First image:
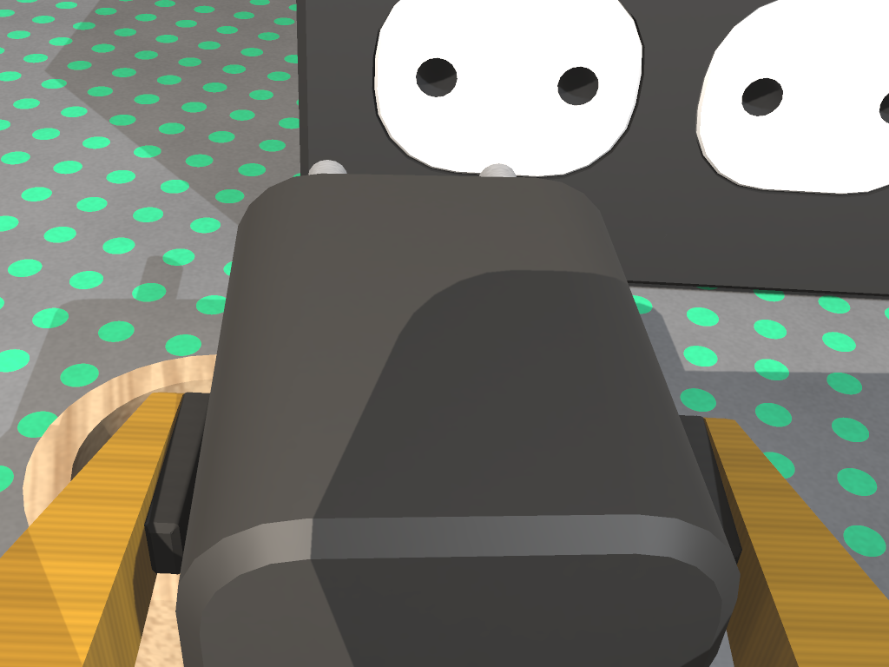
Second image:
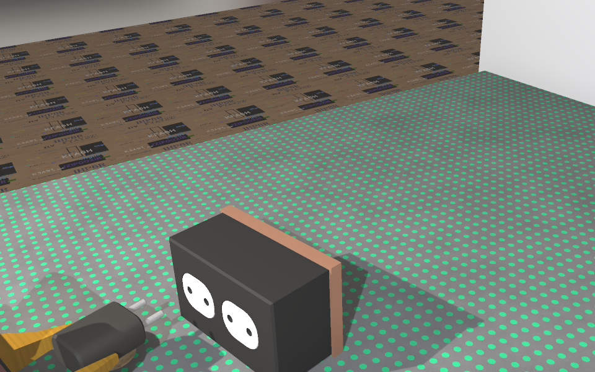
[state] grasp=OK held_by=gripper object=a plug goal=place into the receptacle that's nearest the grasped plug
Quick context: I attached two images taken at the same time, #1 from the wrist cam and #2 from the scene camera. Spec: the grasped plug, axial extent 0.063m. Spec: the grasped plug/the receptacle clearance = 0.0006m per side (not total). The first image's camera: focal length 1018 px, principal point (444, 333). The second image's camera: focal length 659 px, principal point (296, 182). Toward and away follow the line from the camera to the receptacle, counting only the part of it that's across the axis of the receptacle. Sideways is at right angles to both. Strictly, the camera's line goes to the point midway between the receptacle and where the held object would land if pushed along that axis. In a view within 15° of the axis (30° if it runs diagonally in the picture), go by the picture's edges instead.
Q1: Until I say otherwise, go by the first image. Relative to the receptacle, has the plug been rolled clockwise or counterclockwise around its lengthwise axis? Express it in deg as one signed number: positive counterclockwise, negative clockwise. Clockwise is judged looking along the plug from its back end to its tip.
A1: 0

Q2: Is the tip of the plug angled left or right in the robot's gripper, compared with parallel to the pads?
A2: left

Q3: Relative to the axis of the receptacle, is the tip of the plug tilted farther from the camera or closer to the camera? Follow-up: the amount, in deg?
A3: 0°

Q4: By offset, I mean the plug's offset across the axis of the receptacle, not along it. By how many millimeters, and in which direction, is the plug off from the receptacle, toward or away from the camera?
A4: 0.8 mm toward the camera

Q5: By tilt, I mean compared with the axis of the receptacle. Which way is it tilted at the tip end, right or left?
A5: left

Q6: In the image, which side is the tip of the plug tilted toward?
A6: Left
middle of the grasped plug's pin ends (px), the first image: (413, 177)
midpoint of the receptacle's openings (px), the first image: (507, 82)
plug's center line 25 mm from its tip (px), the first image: (426, 306)
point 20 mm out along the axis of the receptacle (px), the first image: (515, 150)
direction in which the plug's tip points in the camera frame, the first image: [-0.07, -0.60, 0.79]
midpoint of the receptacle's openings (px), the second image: (197, 295)
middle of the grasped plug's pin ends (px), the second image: (153, 307)
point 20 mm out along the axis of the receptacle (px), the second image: (172, 309)
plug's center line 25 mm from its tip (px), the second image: (121, 326)
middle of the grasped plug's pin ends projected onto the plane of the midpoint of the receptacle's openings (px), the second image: (187, 289)
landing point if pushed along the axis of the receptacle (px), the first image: (417, 80)

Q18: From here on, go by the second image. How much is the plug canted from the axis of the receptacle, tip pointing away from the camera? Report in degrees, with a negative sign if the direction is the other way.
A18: 3

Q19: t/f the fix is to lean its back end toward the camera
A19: false

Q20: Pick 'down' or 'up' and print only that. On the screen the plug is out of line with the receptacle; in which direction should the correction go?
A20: down
